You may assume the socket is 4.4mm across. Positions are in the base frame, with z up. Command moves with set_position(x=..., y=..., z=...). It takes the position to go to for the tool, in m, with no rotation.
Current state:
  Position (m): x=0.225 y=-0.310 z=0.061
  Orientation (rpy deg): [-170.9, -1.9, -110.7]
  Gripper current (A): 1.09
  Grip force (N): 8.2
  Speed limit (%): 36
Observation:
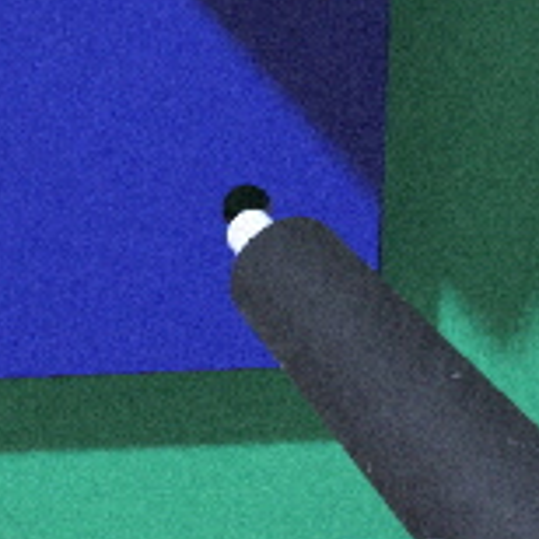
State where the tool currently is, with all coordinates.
x=0.225 y=-0.310 z=0.061
